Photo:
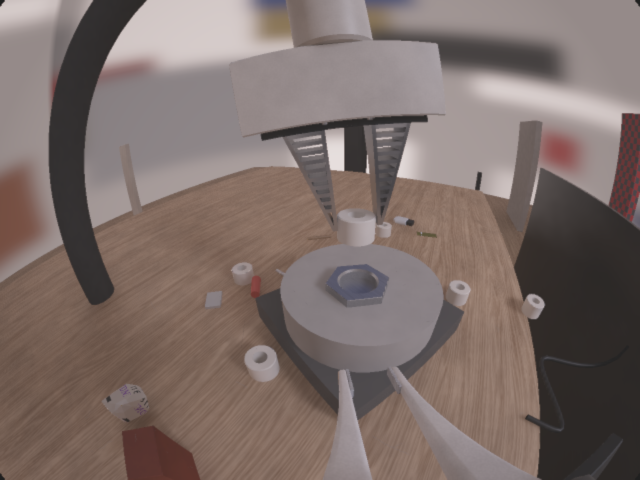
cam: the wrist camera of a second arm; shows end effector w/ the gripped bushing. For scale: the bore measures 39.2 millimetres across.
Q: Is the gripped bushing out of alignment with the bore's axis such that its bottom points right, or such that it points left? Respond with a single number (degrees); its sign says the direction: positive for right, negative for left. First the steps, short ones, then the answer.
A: Bottom at (355, 237)
20 mm back along its center line: (356, 217)
If it were straight, that would be at (356, 217)
The difference has a component of 0.0 px left
At about 1.11 px/mm, that's 0.0 / 1.11 = 0.0 mm
Its top leans asin(0.0 / 20) = 0° that way
=> 0

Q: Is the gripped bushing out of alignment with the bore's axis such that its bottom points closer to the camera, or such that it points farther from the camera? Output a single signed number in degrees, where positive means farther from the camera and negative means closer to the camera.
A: 0
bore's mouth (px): (358, 280)
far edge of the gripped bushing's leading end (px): (356, 229)
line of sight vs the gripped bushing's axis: 64°
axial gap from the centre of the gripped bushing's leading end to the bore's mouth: 49.8 mm
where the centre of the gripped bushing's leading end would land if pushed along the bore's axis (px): (353, 280)
